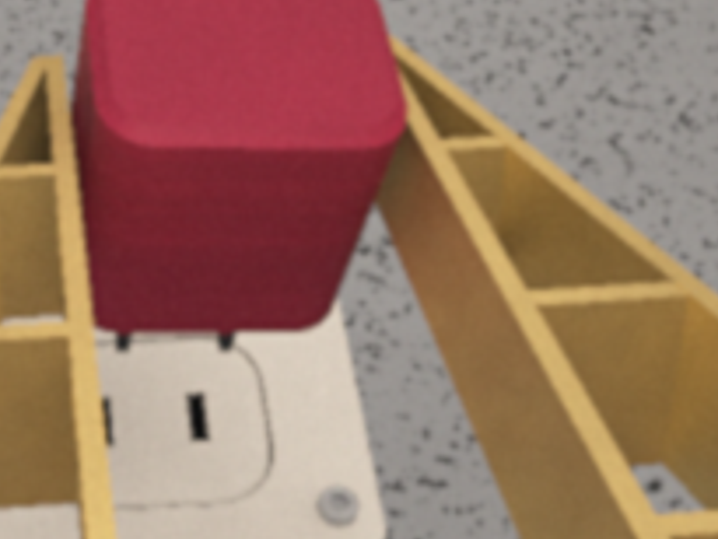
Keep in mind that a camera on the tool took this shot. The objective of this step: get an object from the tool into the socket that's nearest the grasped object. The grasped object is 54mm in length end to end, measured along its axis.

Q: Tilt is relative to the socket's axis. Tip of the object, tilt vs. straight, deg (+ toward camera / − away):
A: -1.6°
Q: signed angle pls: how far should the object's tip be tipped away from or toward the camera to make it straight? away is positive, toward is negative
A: -1.6°
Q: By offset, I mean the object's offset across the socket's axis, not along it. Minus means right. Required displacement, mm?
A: 2.2 mm
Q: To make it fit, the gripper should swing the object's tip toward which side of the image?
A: Right
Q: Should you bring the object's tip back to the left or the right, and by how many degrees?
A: The right, 6.5°
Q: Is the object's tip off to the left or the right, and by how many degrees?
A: The left, 6.5°
